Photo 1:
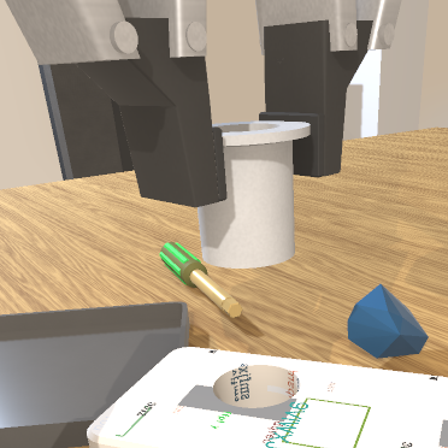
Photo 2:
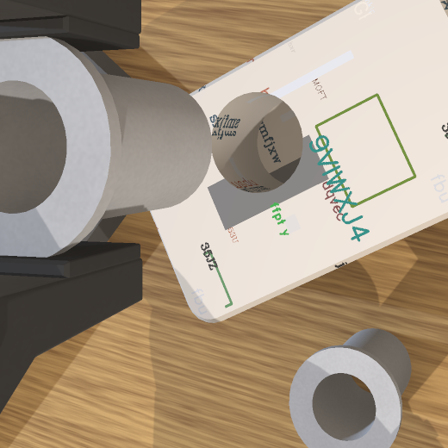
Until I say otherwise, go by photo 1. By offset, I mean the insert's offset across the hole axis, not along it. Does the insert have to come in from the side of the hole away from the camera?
No
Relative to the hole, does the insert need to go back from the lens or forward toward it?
Back from the lens, 0.9 mm.
